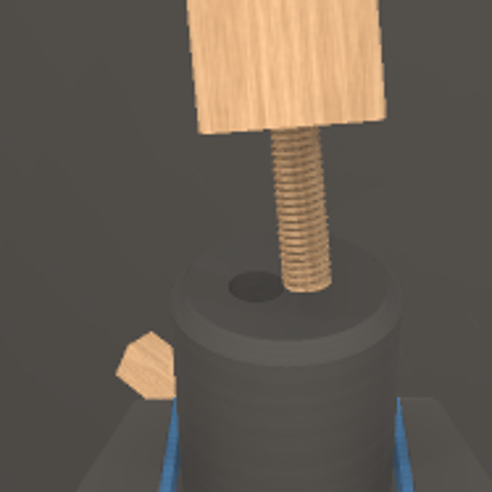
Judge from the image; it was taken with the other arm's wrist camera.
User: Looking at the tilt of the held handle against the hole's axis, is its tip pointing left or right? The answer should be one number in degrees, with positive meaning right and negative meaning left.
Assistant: +5

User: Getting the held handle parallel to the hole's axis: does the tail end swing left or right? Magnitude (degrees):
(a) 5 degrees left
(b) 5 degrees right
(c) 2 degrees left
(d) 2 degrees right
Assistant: b

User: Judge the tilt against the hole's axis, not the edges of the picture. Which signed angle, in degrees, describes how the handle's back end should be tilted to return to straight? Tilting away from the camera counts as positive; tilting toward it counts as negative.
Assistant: -13°

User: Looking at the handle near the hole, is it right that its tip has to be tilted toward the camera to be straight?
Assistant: No

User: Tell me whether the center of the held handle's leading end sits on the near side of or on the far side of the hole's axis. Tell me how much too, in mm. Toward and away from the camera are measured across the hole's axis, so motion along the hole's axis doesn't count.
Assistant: 4.6 mm to the near side

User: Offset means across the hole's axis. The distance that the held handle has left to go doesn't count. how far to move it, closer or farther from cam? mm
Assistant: farther, 4.6 mm
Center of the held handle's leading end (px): (307, 284)
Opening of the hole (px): (256, 286)
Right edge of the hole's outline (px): (285, 286)
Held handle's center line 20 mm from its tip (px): (293, 121)
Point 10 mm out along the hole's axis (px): (255, 217)
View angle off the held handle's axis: 70 degrees
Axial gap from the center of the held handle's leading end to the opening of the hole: 3.4 mm
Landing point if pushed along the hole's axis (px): (307, 307)
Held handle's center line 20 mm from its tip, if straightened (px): (308, 134)
